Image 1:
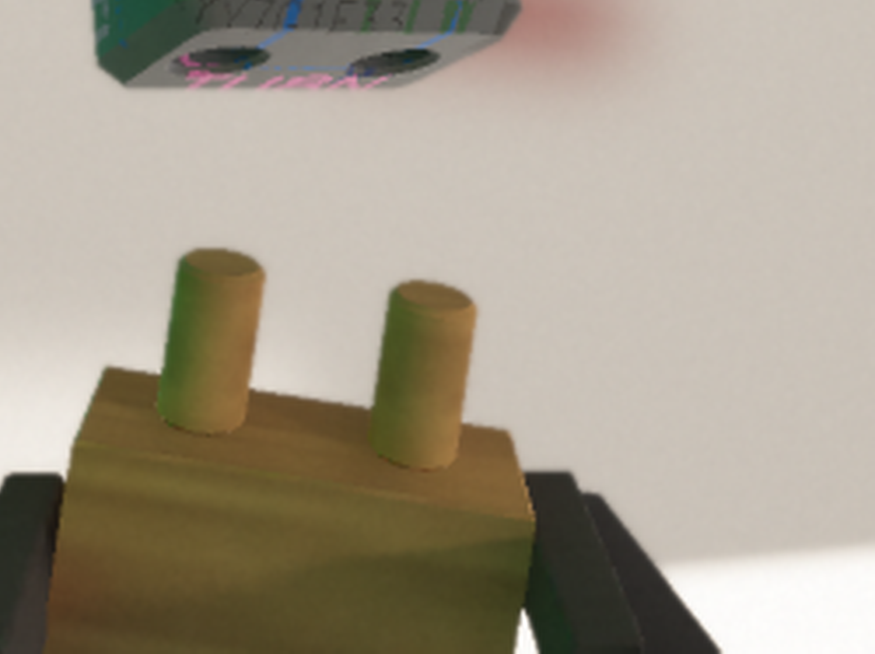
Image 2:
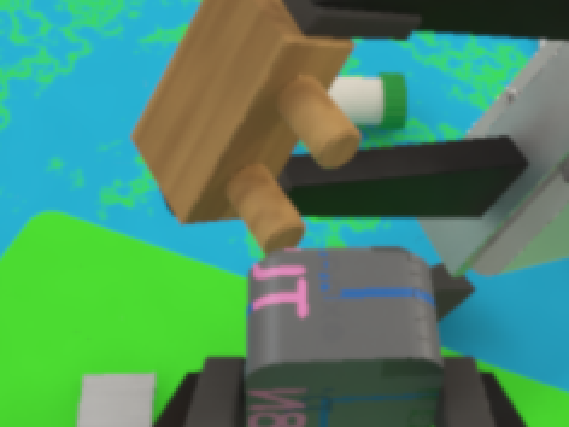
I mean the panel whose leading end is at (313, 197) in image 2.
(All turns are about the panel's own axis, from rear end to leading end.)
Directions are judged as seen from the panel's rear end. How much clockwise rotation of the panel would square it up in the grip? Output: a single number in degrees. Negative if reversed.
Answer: 2
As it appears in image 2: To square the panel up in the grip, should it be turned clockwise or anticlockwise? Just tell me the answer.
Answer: anticlockwise
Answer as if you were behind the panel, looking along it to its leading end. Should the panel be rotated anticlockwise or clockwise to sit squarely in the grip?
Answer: clockwise
